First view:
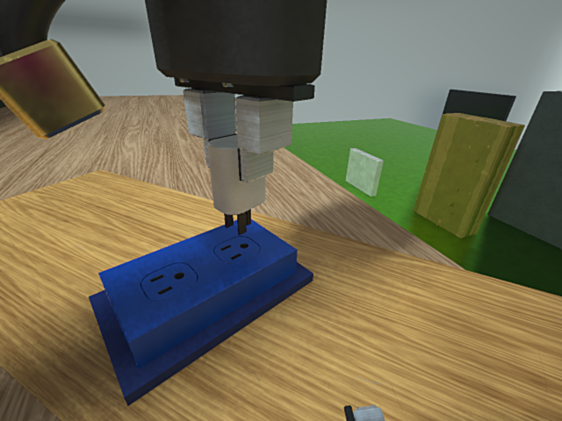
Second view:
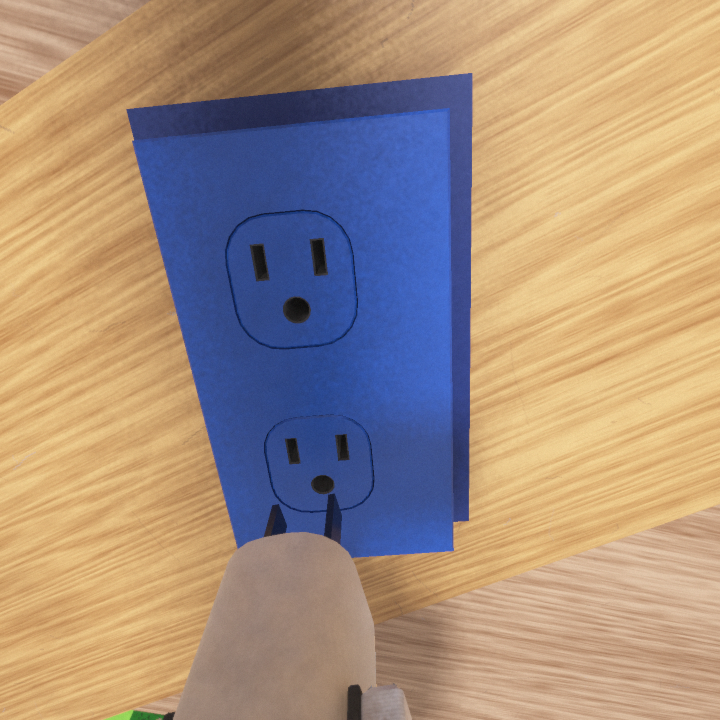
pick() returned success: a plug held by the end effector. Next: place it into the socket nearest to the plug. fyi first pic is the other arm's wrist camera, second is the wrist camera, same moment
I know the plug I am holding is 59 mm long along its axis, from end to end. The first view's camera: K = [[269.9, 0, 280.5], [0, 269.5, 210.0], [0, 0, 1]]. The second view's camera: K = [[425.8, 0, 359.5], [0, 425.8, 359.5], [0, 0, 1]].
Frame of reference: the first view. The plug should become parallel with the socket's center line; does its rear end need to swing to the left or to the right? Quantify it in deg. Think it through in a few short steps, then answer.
Tip at [241, 227]
50 mm back along its center line: [238, 155]
If it were straight, that would be at [237, 155]
The difference has a component of 0.5 px to the right
At about 1.72 px/mm, that's 0.5 / 1.72 = 0.3 mm
Its rear end leans asin(0.3 / 50) = 0° that way
=> 0°

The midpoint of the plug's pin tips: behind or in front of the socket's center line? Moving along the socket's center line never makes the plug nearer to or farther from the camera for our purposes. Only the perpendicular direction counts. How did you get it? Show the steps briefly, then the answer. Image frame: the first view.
The first view: tip at [241, 227], socket at [237, 249]
The second view: tip at [313, 526], socket at [320, 466]
Let g be the gap along the axis, d the offset away from the first view's camera, and s the offset to the right in the first view
s ≈ 3.8 mm
In the first view it looks 14.5 mm out along the axis: 0.8 g + 0.6 d - 0.01 s = 14.5
In the second view it looks 0.6 mm across the axis (right is positive): 0.95 d - 0.31 s = 0.6
Solving: g = 16.8 mm, d = 1.9 mm
=> behind

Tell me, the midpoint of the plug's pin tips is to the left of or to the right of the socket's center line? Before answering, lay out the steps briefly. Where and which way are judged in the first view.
Tip at [241, 227], socket at [237, 249]
Gap along the axis ≈ 16.7 mm
Pushed straight in, it lands at [242, 247]
Its miss has a component of 5.5 px to the right
Scale that way ≈ 1.44 px/mm
Offset = 5.5 / 1.44 = 3.8 mm
=> right

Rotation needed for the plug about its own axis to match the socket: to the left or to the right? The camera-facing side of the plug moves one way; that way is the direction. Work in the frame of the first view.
left

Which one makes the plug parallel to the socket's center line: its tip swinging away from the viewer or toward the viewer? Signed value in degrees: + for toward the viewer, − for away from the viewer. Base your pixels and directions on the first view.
0
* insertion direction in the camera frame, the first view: [-0.03, 0.88, 0.48]
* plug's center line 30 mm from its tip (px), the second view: [294, 665]
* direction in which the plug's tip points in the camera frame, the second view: [0.00, -0.38, 0.92]
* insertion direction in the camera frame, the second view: [0.00, -0.37, 0.93]
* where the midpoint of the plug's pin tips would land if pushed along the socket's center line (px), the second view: [320, 479]
